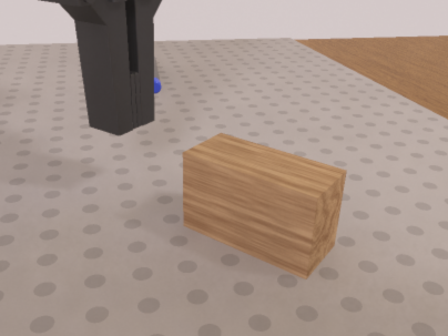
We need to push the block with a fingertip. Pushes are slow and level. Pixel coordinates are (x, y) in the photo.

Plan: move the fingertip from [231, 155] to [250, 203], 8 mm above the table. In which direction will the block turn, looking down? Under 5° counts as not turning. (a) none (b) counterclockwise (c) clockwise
b
